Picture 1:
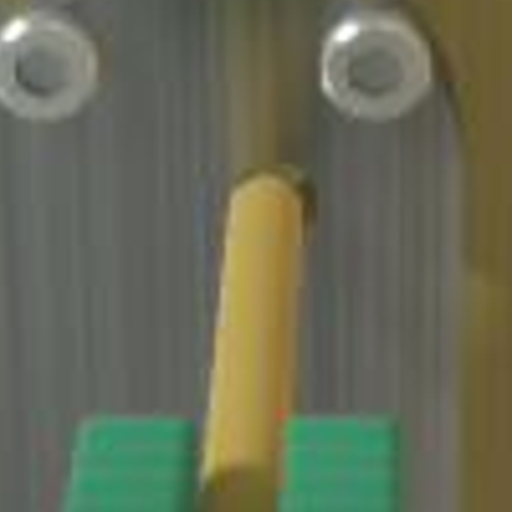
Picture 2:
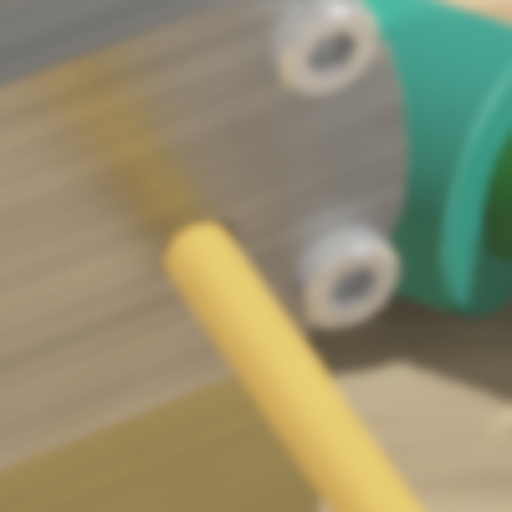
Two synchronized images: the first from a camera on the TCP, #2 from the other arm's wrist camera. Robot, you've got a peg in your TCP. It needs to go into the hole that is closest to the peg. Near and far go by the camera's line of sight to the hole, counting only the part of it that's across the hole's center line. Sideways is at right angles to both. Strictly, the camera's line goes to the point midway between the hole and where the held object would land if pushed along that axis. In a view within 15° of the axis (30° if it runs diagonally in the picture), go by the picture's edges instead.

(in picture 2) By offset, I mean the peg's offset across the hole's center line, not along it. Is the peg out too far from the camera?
No
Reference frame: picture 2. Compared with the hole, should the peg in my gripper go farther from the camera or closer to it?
It should go farther from the camera.
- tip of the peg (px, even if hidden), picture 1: (266, 206)
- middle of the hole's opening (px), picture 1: (276, 199)
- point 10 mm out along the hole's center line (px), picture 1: (271, 269)
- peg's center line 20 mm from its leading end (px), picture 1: (254, 352)
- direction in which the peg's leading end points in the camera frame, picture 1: [0.00, -0.42, 0.91]
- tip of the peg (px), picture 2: (194, 248)
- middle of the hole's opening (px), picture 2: (199, 252)
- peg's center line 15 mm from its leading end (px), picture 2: (294, 392)
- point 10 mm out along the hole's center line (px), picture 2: (266, 347)
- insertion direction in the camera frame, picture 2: [-0.48, -0.50, 0.72]
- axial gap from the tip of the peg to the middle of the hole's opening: 0.2 mm
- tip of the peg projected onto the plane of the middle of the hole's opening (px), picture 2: (193, 247)
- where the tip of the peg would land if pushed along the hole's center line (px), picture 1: (266, 205)
